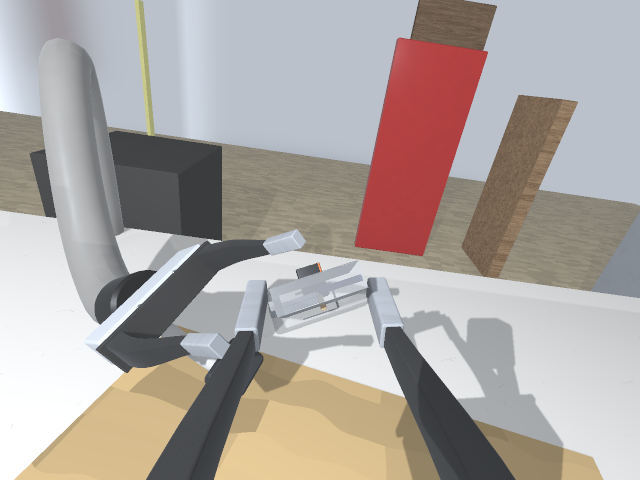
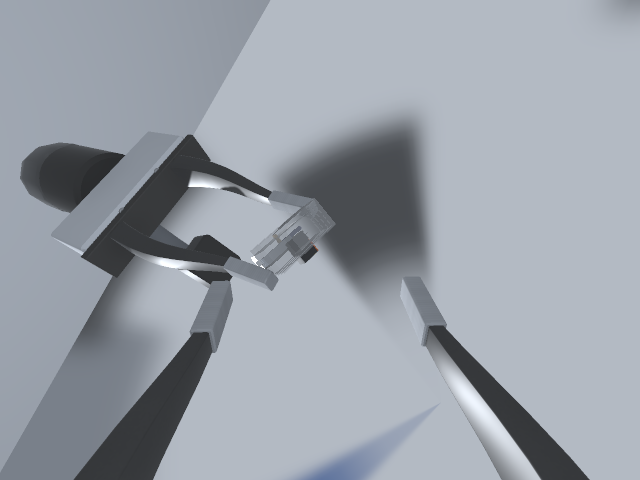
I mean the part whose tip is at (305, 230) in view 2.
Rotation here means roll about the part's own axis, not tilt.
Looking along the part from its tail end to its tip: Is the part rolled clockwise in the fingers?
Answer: no

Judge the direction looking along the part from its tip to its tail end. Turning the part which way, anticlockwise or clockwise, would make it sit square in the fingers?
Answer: anticlockwise
